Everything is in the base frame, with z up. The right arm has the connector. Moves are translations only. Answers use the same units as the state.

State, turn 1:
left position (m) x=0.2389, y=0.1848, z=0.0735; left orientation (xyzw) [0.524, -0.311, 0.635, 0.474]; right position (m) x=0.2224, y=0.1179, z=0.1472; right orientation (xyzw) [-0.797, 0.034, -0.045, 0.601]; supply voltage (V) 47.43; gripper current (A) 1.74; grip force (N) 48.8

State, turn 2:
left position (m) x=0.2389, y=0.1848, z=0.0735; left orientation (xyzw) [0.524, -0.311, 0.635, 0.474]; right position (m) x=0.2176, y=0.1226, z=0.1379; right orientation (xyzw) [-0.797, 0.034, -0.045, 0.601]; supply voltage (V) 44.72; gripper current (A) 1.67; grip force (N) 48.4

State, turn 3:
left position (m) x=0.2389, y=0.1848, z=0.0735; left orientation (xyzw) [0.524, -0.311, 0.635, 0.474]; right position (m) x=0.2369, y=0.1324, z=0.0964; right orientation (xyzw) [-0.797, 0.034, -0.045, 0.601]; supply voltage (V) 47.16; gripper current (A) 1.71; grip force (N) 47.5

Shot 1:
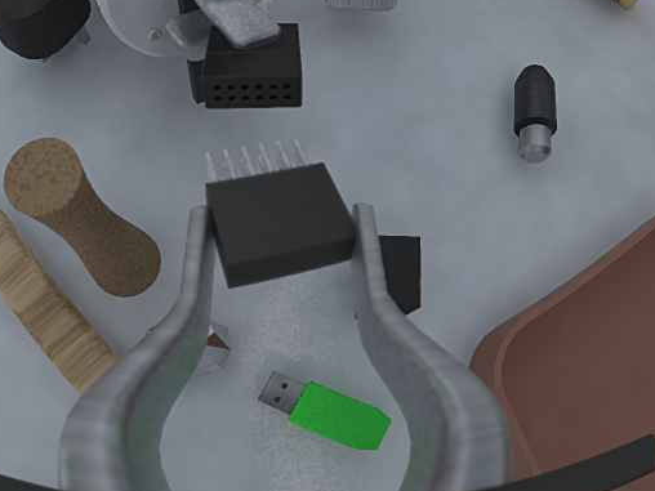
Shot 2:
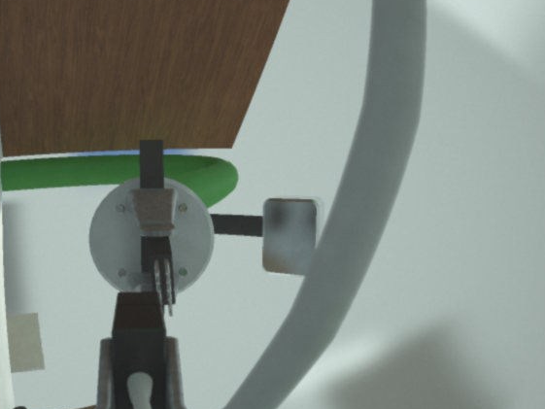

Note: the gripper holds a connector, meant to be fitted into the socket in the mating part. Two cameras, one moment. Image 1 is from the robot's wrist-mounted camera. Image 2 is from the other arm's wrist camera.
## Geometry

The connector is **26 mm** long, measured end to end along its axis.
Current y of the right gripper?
0.1324
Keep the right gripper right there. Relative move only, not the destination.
x=0.0000, y=0.0000, z=0.0000
